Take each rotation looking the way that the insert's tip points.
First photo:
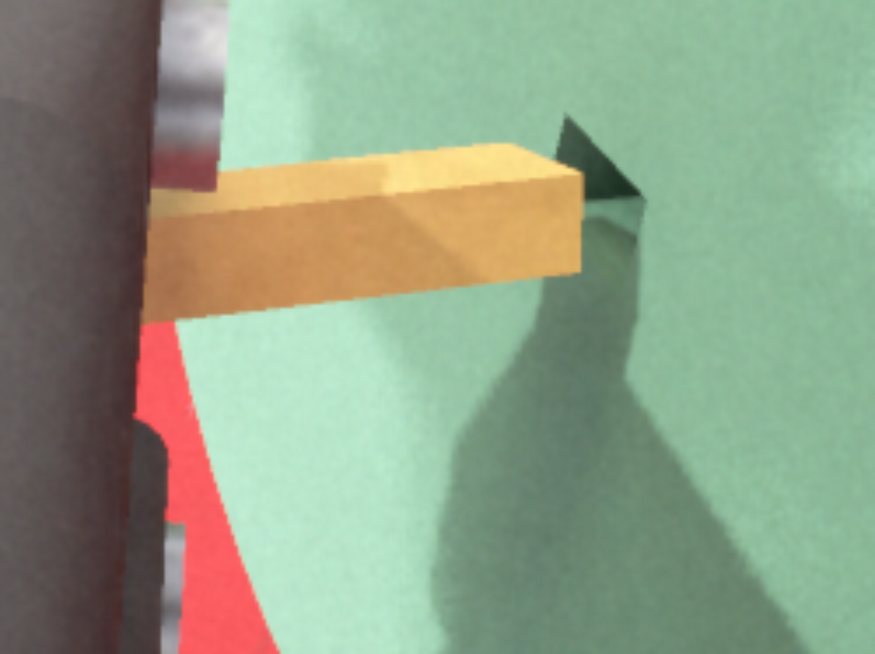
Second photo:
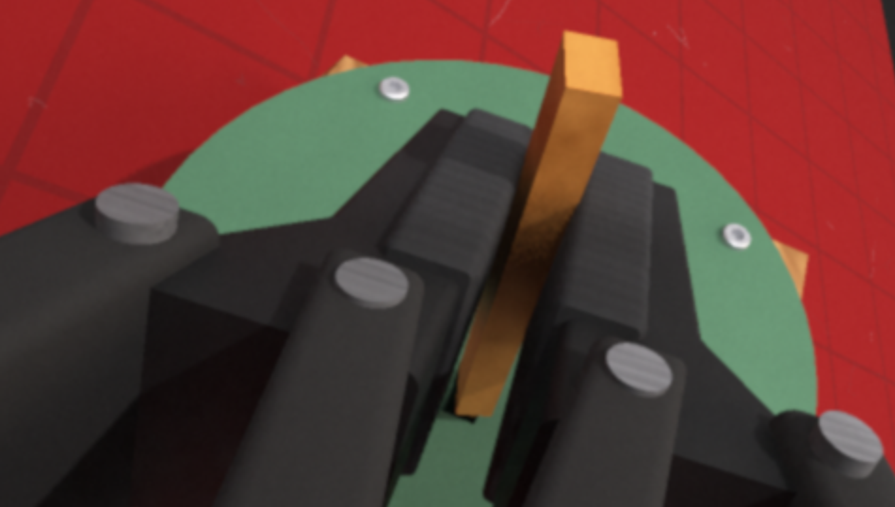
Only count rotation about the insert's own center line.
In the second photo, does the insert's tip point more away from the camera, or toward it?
away
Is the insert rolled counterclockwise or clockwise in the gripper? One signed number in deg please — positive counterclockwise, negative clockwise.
14
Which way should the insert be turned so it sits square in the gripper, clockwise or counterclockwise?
clockwise
